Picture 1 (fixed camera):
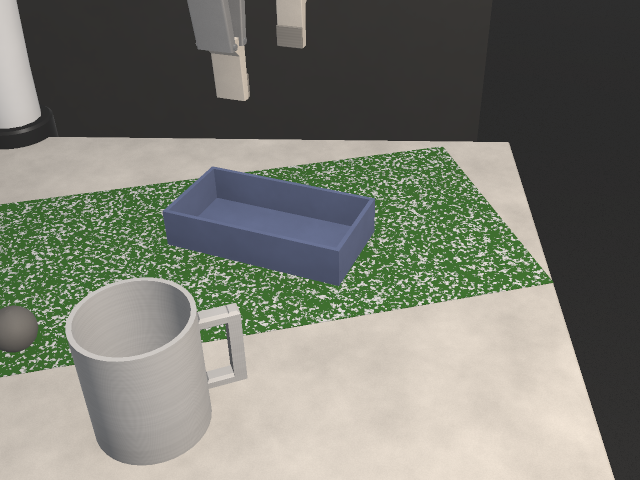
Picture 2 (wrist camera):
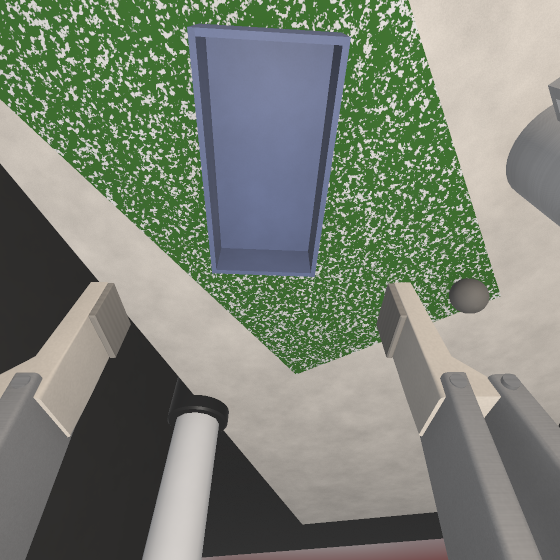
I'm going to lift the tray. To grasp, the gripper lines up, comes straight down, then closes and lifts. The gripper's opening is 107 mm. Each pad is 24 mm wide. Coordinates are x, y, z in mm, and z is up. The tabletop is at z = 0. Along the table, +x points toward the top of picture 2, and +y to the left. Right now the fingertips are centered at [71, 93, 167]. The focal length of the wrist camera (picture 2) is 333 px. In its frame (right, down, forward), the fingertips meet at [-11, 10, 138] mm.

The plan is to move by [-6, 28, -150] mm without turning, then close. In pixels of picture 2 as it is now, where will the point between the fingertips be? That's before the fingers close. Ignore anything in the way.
[227, 174]

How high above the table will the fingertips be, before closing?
17 mm

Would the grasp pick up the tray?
Yes.
